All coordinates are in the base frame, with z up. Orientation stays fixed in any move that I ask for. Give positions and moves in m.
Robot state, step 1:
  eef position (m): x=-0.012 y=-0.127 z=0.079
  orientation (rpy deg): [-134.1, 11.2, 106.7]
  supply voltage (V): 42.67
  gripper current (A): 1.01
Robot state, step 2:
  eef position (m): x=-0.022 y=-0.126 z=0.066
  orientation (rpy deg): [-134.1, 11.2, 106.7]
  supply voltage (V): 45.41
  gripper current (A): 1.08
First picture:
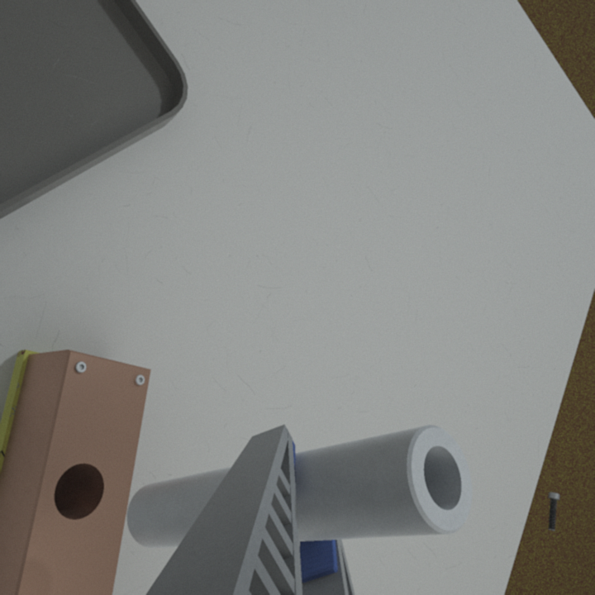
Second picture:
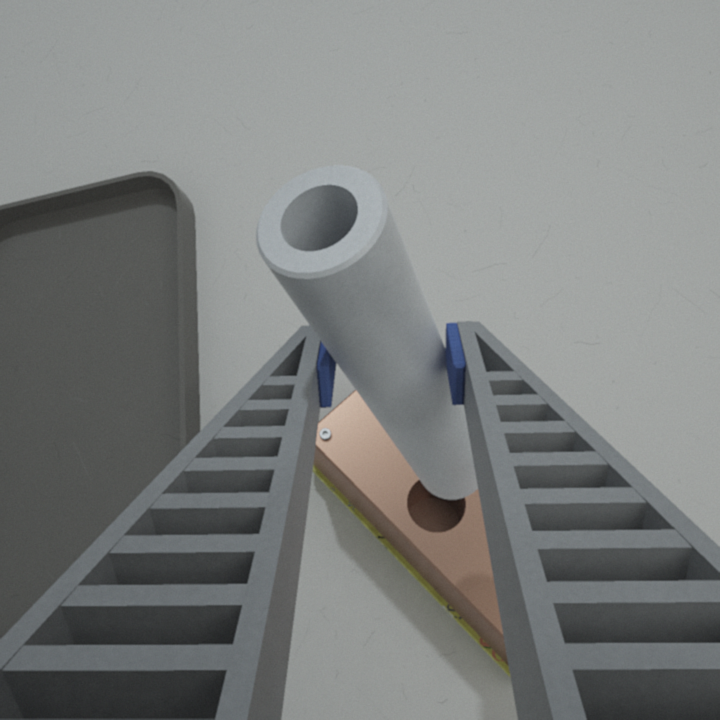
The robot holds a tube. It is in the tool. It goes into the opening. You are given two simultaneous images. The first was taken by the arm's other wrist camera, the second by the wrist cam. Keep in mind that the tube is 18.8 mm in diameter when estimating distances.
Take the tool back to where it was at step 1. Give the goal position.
x=-0.012 y=-0.127 z=0.079
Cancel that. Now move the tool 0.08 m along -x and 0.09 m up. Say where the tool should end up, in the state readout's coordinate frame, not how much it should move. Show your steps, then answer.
Now at x=-0.022 y=-0.126 z=0.066
Move by x=-0.080 y=0.000 z=0.090
x: -0.022 - 0.080 = -0.102
y: -0.126 + 0.000 = -0.126
z: 0.066 + 0.090 = 0.156
So: x=-0.102 y=-0.126 z=0.156
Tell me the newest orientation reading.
[-134.1, 11.2, 106.7]
